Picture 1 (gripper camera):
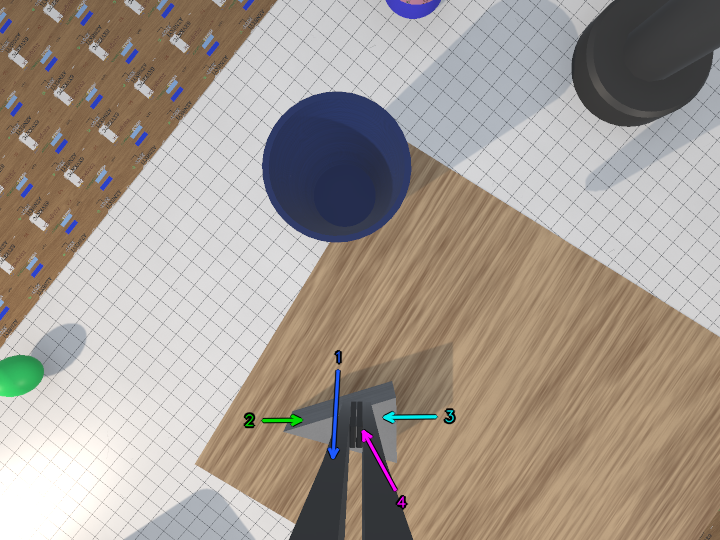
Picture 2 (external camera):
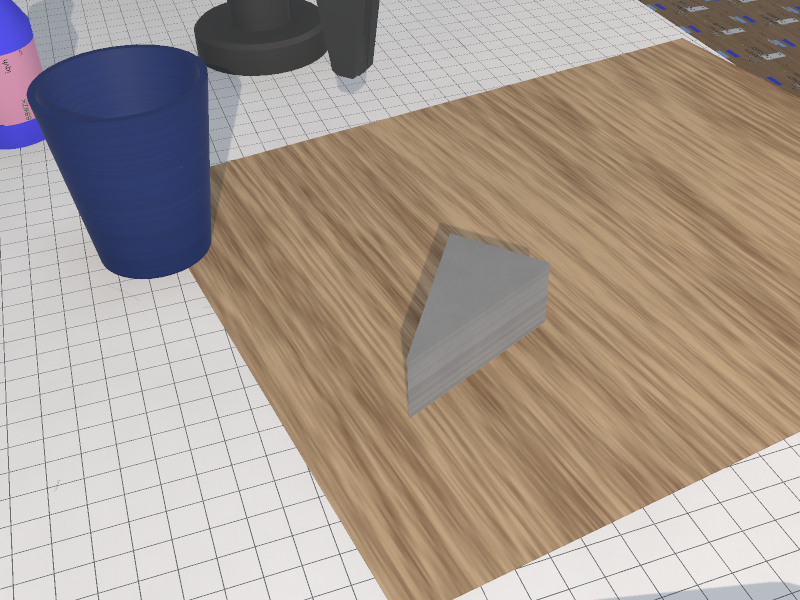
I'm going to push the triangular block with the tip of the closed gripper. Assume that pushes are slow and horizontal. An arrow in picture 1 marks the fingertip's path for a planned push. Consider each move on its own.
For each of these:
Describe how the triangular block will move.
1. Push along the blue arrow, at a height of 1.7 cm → It slides, and turns counterclockwise by about 50° (seen from above).
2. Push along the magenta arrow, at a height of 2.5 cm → It slides, and turns counterclockwise by about 15° (seen from above).
